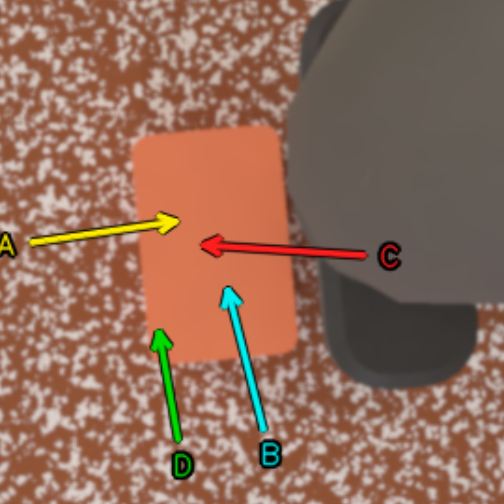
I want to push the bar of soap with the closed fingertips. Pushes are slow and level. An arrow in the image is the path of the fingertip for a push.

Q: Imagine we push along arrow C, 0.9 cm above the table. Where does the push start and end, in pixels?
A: From [363, 255] to [204, 245]

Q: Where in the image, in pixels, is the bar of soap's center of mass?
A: [216, 246]

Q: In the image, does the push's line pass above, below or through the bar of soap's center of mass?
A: Through it

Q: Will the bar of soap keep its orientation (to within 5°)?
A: Yes.
